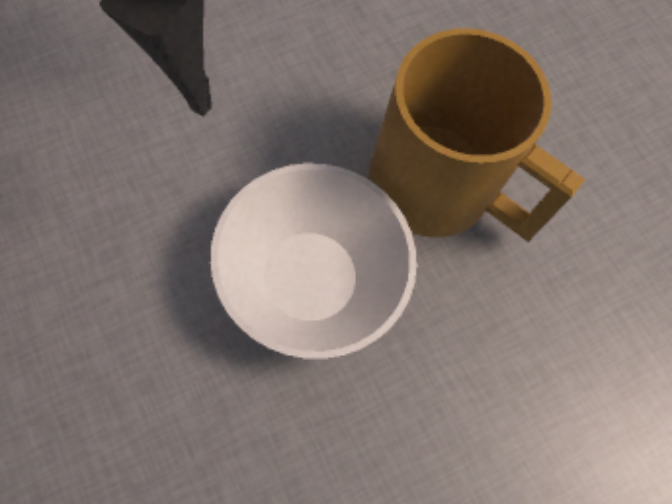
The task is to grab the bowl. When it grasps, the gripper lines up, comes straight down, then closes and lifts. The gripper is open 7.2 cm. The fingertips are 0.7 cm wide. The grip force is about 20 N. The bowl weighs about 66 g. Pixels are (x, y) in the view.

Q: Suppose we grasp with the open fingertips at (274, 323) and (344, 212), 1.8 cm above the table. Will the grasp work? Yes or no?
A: No
